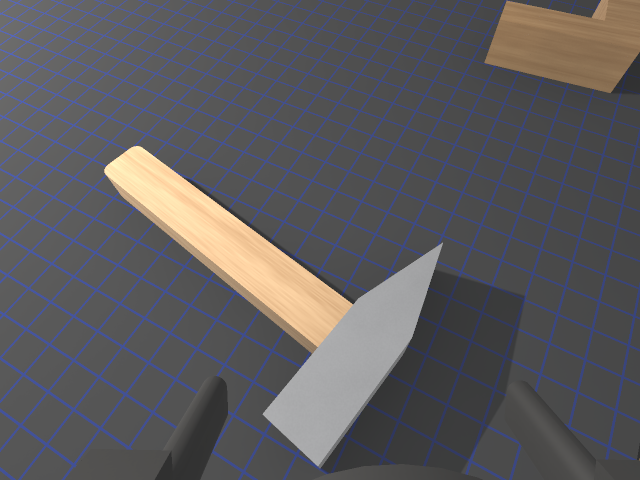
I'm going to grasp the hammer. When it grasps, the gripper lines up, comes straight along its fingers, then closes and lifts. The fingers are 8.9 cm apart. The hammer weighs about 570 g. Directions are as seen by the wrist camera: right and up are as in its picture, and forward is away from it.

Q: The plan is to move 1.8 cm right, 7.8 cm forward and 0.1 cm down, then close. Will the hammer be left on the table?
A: Yes.

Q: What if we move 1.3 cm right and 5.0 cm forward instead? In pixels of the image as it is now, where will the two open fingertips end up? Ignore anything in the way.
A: (281, 356) and (484, 359)
